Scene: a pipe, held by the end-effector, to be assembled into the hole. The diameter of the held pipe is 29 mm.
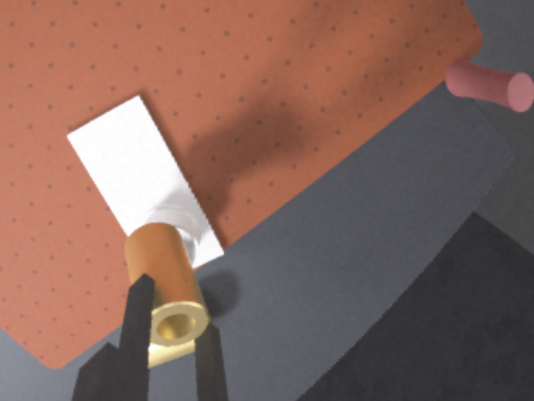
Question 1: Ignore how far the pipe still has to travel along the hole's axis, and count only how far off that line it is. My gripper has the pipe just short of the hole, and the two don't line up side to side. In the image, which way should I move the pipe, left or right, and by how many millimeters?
Right, 7.6 mm

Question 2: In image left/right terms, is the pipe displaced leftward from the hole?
Yes

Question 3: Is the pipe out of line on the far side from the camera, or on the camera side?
On the camera side, 8.9 mm.

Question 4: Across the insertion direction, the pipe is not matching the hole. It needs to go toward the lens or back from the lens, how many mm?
Back from the lens, 8.9 mm.

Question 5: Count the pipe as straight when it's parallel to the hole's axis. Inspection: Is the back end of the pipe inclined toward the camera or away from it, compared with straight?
The back end is inclined 16° away from the camera.

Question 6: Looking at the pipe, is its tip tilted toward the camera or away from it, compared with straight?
toward

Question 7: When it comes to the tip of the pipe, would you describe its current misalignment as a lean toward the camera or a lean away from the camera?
Toward

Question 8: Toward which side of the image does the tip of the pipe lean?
Left

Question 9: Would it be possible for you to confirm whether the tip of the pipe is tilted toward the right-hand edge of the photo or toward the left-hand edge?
It is tilted toward the left-hand edge.
